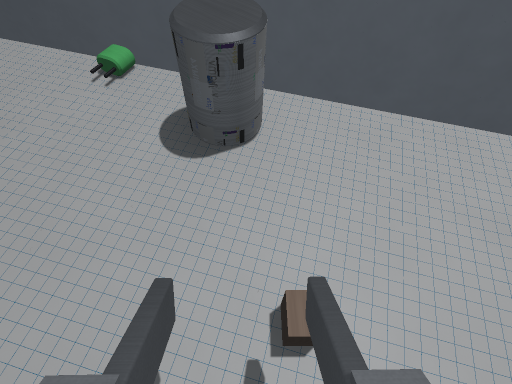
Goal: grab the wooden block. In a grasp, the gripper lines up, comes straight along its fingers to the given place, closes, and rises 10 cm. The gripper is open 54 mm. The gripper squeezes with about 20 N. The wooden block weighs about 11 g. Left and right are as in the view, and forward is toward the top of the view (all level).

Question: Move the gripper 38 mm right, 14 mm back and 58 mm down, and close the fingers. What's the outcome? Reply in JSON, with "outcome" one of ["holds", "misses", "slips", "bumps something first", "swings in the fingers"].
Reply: {"outcome": "misses"}

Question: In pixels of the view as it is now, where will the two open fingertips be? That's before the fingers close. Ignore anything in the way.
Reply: [262, 355] and [360, 353]

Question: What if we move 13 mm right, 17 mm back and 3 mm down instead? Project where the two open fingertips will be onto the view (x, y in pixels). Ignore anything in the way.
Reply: [202, 347] and [341, 345]

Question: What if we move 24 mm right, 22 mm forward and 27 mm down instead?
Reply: [236, 270] and [338, 269]

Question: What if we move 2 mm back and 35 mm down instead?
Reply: [187, 322] and [295, 321]

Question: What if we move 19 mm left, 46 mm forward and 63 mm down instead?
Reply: [174, 254] and [256, 254]

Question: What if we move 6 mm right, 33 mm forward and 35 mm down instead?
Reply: [206, 256] and [301, 256]

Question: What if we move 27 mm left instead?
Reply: [108, 298] and [241, 297]

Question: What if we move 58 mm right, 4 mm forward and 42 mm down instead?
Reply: [299, 313] and [398, 312]

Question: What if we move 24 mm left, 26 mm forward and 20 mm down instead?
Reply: [142, 257] and [248, 256]
